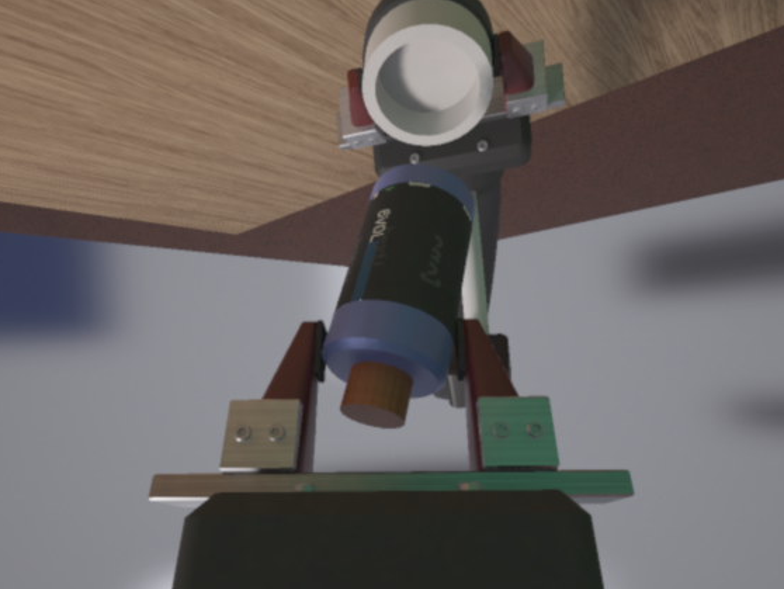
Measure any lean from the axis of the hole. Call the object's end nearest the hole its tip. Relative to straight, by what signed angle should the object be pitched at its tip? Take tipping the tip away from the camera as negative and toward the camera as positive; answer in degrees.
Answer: +2°

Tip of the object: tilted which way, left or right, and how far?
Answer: 9° to the right

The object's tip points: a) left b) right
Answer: b

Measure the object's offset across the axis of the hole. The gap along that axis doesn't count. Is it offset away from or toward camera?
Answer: Away
